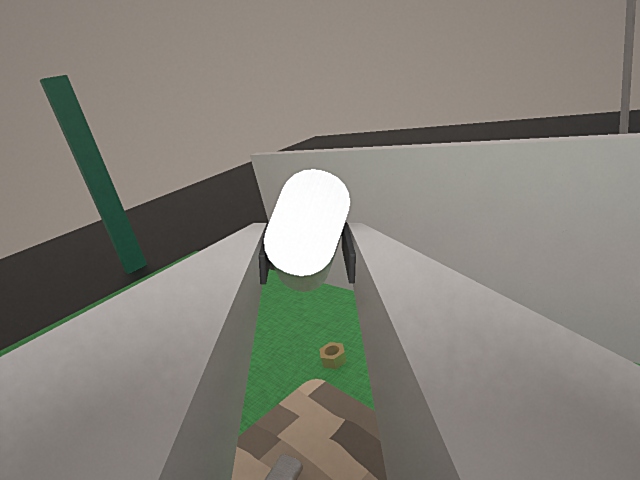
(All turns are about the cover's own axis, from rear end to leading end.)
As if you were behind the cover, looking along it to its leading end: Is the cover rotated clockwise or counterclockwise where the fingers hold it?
Clockwise
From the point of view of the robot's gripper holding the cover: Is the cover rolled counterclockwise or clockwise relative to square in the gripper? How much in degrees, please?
20.0° clockwise
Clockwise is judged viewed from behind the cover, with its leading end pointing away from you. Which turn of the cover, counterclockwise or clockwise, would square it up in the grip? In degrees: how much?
20.0° counterclockwise
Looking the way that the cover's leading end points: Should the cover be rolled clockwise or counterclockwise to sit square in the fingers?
Counterclockwise
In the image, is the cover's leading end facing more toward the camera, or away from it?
Away
